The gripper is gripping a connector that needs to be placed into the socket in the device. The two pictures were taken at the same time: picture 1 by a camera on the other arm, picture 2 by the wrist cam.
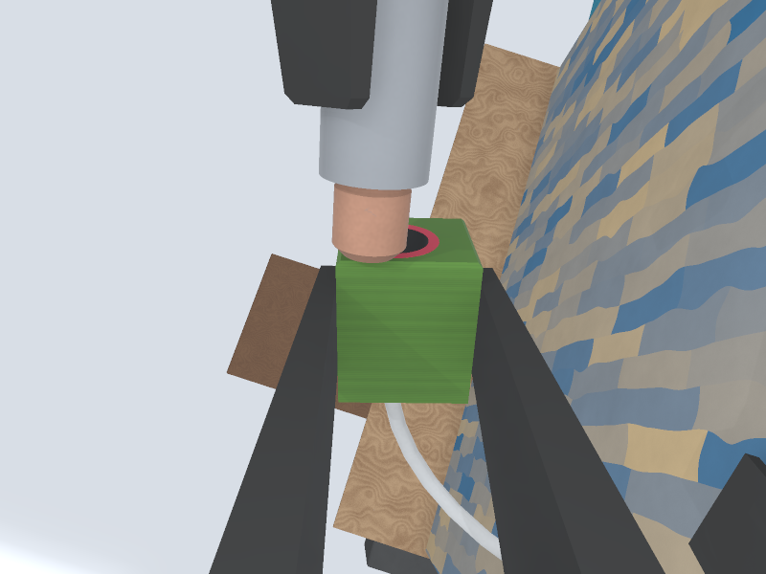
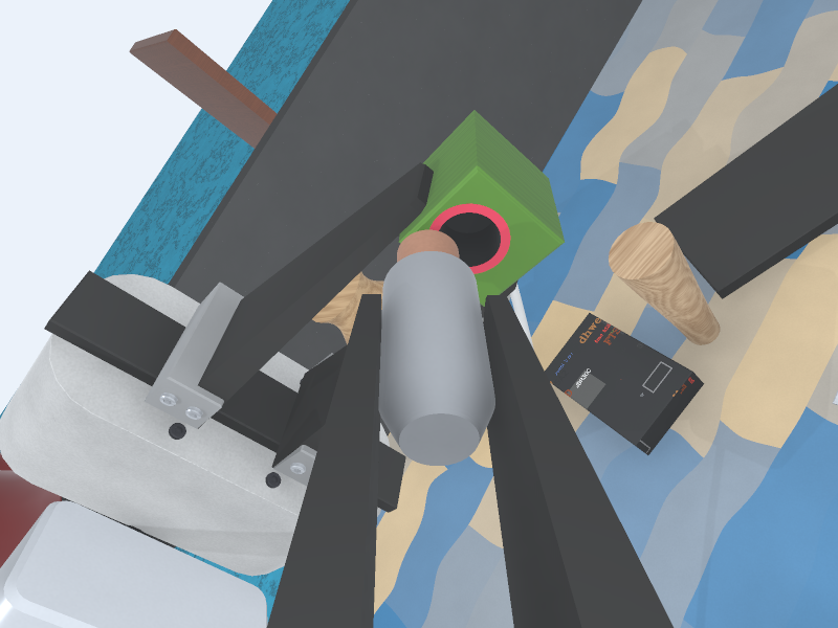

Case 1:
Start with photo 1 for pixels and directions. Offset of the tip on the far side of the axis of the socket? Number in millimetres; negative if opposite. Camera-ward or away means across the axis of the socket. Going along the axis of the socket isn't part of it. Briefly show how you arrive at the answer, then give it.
Photo 1: tip at (368, 253), socket at (393, 239)
Photo 2: tip at (427, 251), socket at (468, 240)
Let g be the gap along the axis, d the offset away from photo 1's camera, and s the offset to the right in photo 1
s ≈ -4.6 mm
In photo 1 it looks -2.6 mm out along the axis: 0.93 g + 0.38 d + 0.01 s = -2.6
In photo 2 it looks 2.1 mm out along the axis: 0.53 g - 0.59 d + 0.61 s = 2.1
Solving: g = 0.5 mm, d = -7.9 mm
So: -7.9
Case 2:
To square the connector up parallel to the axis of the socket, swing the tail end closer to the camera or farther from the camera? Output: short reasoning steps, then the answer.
If it were straight, the connector would be seen about 66° from end-on
It's seen about 69° from end-on
Its tail end leans 69 - 66 = 3° farther from the camera, so its tip points closer to the camera
So: Closer
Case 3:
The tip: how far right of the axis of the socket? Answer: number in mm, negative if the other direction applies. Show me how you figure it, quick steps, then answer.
Tip at (368, 253), socket at (393, 239)
Gap along the axis ≈ 0.4 mm
Pushed straight in, it lands at (368, 255)
Its miss has a component of 24.8 px left
Scale that way ≈ 5.41 px/mm
Offset = 24.8 / 5.41 = 4.6 mm
So: -4.6
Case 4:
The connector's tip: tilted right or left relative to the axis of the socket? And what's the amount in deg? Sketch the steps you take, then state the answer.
Tip at (368, 253)
30 mm back along its center line: (380, 74)
If it were straight, that would be at (370, 74)
The difference has a component of 10.7 px right
At about 6.45 px/mm, that's 10.7 / 6.45 = 1.7 mm
Its tail end leans asin(1.7 / 30) = 3° that way, so its tip points left
So: Left, 3°
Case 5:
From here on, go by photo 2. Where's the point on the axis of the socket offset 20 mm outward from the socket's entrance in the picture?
(470, 297)
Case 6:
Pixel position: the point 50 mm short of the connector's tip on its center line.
(438, 433)
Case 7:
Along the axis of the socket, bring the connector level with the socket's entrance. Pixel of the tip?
(427, 250)
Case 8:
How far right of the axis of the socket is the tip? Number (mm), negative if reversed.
-8.7
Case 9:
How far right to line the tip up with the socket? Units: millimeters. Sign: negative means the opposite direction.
+8.7
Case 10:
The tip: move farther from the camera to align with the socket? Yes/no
No
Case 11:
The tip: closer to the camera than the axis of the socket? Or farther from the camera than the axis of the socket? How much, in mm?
Farther, 2.7 mm
